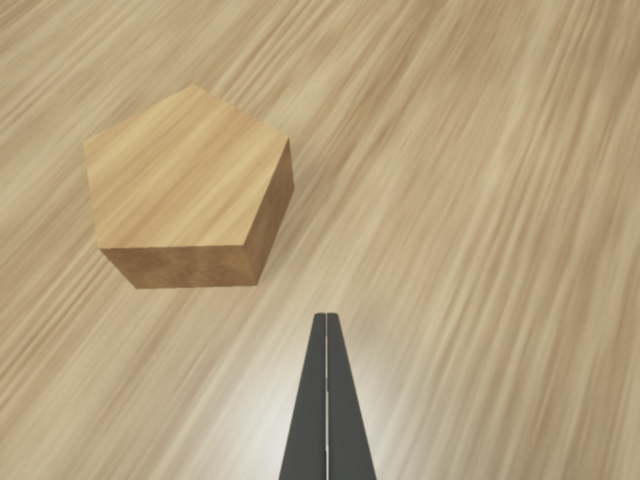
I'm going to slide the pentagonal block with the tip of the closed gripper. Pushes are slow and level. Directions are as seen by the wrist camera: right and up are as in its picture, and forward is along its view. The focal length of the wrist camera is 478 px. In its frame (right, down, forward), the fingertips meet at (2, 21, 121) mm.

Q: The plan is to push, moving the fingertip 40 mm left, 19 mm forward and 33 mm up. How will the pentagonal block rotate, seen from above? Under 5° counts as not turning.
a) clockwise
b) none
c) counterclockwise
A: a

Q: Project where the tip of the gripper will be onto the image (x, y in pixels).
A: (187, 198)
